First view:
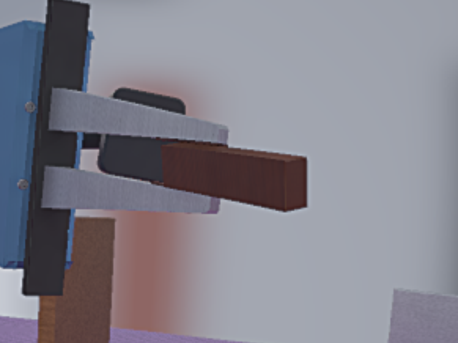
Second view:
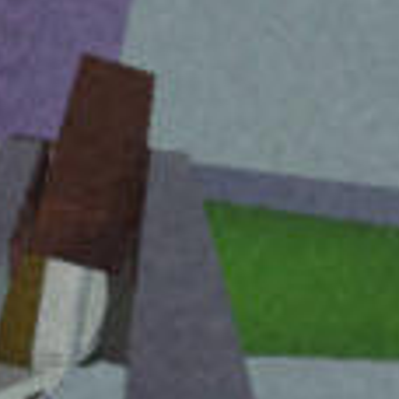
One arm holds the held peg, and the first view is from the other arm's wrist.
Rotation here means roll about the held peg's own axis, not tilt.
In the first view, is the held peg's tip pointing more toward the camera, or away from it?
toward
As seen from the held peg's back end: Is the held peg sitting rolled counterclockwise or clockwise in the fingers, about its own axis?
clockwise
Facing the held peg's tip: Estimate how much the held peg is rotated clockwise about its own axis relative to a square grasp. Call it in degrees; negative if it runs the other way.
-12.8
